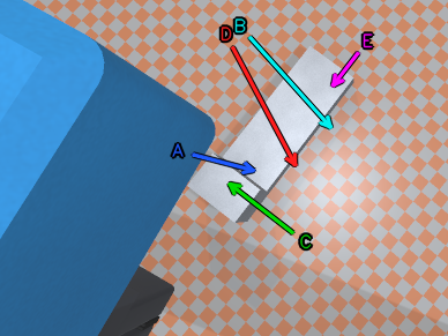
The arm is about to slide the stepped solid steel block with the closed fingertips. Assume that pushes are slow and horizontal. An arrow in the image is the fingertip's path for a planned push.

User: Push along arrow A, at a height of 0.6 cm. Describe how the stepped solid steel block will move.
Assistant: It slides, and turns counterclockwise by about 20° (seen from above).

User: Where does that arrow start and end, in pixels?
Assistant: From [193, 154] to [253, 170]
